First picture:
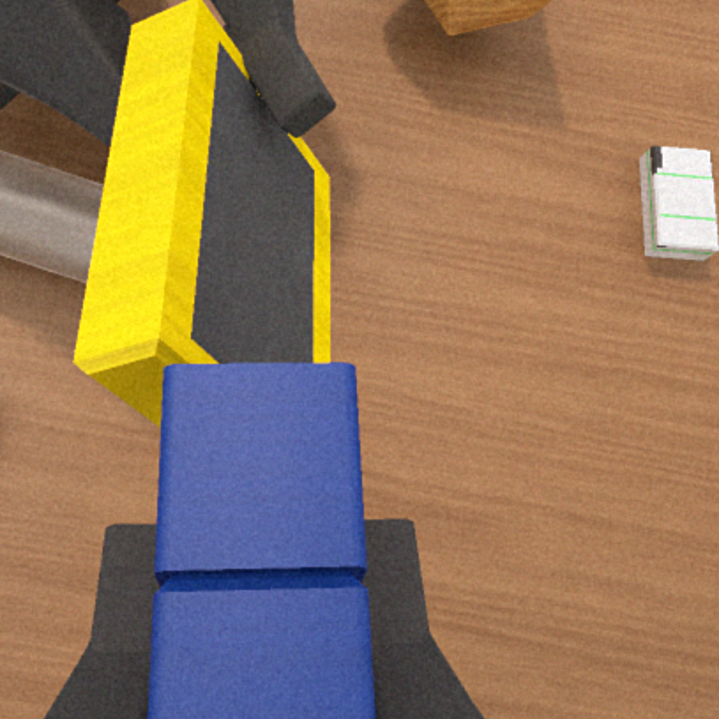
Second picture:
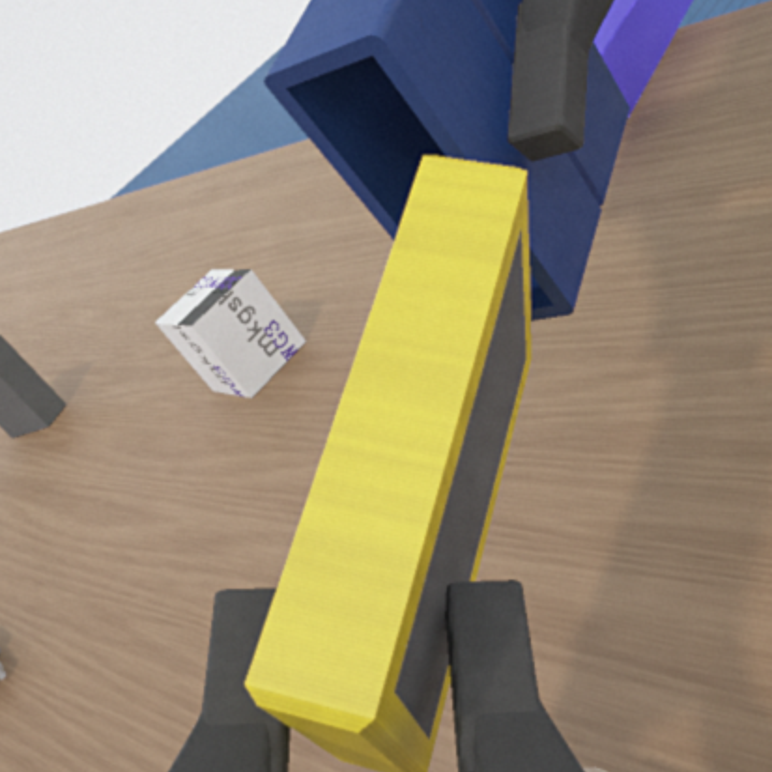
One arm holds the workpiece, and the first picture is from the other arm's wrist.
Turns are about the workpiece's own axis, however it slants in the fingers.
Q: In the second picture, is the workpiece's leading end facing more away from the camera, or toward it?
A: away
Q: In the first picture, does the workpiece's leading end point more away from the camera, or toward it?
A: toward
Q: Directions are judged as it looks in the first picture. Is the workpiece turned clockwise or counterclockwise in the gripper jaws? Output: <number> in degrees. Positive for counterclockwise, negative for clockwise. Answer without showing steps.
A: -9.0
